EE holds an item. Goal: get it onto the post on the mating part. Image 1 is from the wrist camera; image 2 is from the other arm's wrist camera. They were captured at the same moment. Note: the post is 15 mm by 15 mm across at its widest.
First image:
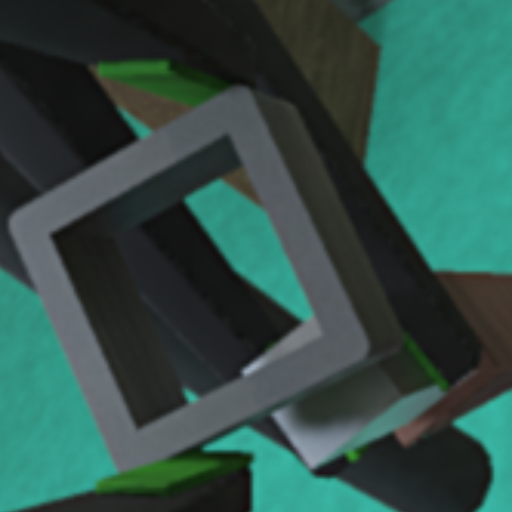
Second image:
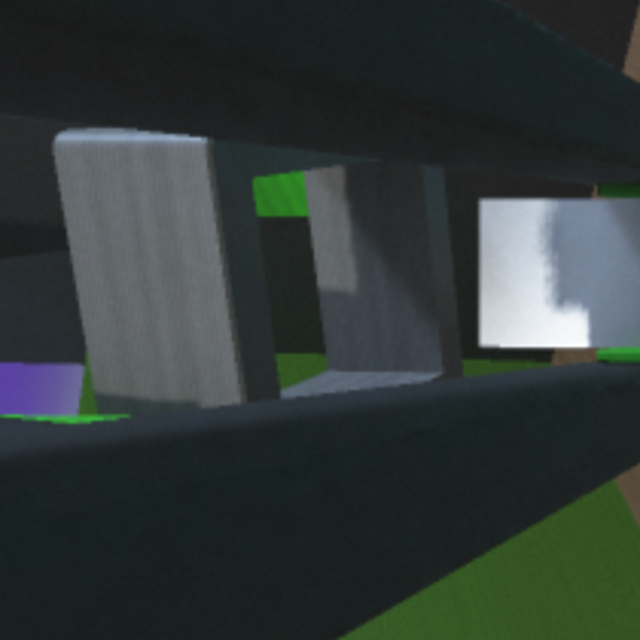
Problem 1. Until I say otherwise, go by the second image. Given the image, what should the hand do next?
Roll the item 11° anticlockwise, as seen from its tail end. Shift the item 15 mm away from the viewer. Then guide it straight on.
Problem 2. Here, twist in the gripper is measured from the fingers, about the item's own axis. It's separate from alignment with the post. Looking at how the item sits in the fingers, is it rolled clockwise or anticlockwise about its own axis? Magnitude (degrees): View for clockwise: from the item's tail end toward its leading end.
27° anticlockwise
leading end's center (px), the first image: x=236, y=281
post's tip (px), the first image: x=321, y=384
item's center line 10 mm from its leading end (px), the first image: x=196, y=282
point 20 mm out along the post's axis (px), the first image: x=255, y=402
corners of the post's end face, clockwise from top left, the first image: x=242, y=371, x=332, y=299, x=403, y=397, x=310, y=469
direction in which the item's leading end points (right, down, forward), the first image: [0.21, 0.00, 0.98]
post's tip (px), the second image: x=516, y=273
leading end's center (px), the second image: x=360, y=288
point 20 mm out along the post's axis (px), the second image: x=342, y=273
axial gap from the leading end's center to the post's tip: 8 mm
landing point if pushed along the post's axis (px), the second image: x=437, y=289
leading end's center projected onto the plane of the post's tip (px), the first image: x=262, y=281
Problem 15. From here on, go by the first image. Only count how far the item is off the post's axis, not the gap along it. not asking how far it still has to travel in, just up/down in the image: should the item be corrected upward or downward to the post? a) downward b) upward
a
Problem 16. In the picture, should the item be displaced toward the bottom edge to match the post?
Yes
